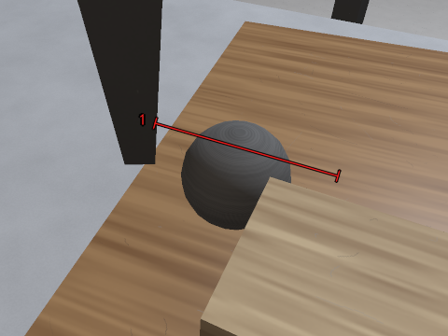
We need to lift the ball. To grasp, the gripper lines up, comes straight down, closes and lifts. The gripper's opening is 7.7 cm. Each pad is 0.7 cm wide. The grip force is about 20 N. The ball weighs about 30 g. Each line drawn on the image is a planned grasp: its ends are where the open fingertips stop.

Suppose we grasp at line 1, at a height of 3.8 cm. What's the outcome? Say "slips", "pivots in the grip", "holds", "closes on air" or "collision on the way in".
slips
